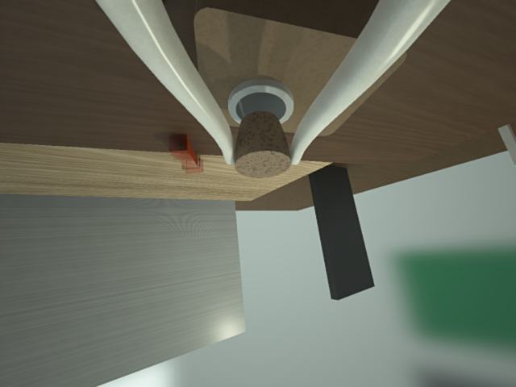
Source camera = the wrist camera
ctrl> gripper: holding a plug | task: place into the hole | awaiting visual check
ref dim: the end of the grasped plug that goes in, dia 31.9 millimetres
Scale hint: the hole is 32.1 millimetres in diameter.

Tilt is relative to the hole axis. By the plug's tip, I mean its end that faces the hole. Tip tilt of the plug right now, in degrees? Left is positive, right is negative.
+3.3°
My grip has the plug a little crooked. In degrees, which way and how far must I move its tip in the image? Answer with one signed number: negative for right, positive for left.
-3.3°
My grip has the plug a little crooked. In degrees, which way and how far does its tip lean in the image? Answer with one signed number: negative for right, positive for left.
3.3°
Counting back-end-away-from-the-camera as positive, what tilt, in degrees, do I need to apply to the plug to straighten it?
4.6 degrees
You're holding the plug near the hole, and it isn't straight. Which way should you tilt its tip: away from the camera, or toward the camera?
toward
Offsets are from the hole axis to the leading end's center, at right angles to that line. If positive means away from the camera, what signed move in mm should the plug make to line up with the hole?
-4.4 mm
